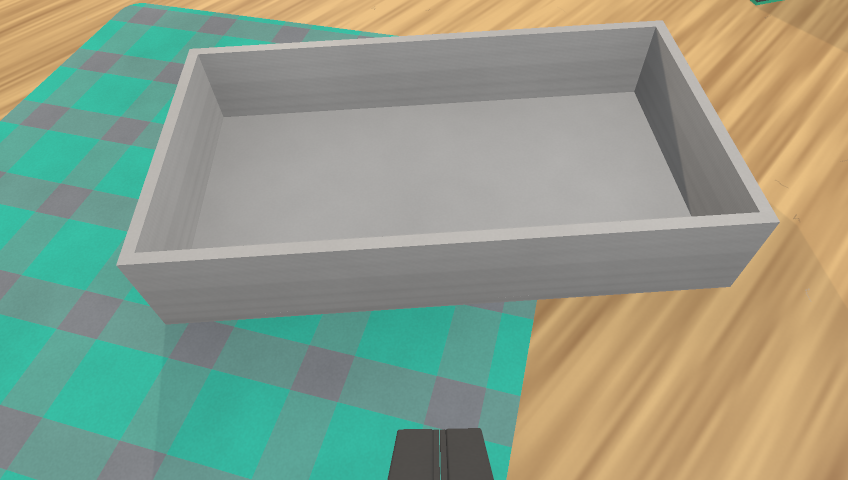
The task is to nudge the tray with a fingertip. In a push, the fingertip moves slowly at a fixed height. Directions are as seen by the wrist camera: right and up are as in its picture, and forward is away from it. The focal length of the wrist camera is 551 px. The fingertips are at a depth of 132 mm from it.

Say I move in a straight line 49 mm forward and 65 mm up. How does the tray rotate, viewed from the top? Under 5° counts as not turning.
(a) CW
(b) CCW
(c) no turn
c

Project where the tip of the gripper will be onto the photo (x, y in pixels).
(435, 203)

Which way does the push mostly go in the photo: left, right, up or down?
up

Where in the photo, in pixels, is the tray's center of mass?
(437, 170)

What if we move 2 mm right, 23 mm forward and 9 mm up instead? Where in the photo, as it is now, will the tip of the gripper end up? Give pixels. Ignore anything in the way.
(445, 396)

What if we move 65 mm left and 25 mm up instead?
(168, 357)

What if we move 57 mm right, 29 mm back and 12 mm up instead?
(749, 462)
